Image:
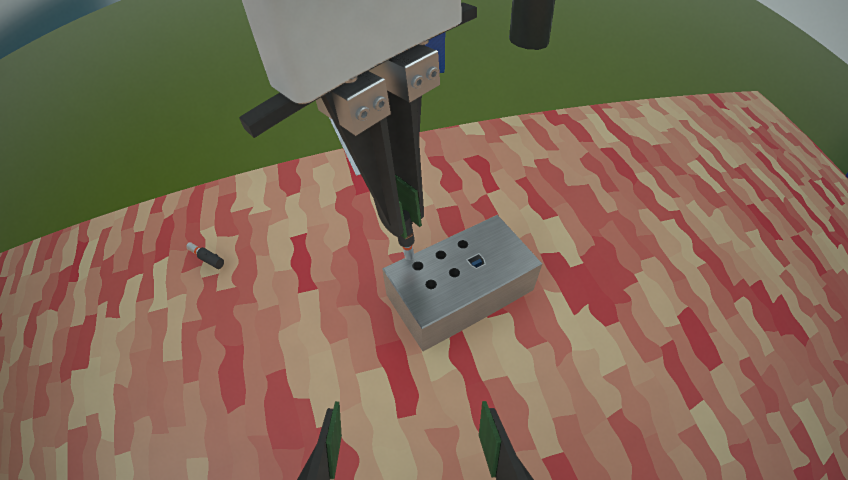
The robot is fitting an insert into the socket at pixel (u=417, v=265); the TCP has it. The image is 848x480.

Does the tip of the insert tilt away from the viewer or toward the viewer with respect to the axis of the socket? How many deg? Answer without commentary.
Away, 3°
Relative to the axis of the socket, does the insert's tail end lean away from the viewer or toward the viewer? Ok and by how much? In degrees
Toward, 3°
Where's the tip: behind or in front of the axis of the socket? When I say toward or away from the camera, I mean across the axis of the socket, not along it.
Behind
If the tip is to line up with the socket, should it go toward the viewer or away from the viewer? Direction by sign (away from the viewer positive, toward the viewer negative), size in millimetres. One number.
-5
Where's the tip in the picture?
(409, 256)
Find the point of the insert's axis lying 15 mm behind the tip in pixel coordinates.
(406, 241)
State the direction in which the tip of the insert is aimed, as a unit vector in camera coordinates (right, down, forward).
[0.07, 0.58, 0.81]
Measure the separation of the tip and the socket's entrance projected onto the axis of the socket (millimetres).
3 mm
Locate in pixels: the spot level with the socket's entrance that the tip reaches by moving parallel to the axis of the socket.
(409, 259)
